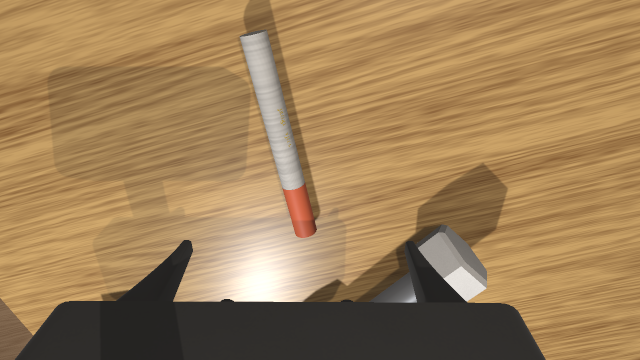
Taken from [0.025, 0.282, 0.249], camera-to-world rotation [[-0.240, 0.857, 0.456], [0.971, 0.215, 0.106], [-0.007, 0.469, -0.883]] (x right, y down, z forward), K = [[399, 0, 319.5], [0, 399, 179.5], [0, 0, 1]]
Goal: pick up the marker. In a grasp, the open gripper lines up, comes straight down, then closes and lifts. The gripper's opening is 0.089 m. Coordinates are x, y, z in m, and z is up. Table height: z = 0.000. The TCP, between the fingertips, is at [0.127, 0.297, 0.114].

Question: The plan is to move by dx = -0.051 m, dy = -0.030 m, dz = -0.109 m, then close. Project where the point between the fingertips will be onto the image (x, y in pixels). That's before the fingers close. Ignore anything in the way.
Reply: [277, 56]

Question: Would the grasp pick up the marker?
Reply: Yes

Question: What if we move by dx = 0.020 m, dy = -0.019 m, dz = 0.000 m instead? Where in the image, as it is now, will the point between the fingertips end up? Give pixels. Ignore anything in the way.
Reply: [246, 274]

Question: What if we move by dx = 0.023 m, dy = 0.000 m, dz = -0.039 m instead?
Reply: [293, 235]

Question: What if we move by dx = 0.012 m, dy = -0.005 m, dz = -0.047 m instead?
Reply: [289, 208]

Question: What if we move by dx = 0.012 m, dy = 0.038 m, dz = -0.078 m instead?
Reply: [362, 195]
